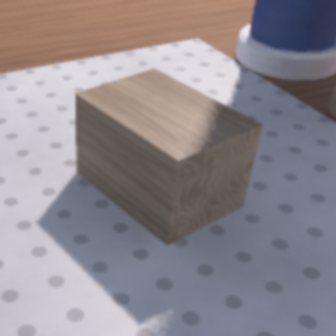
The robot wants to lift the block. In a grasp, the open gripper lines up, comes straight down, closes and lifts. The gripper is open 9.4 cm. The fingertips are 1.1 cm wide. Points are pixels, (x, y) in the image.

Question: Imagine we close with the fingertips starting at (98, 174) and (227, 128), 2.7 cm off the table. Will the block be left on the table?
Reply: No.
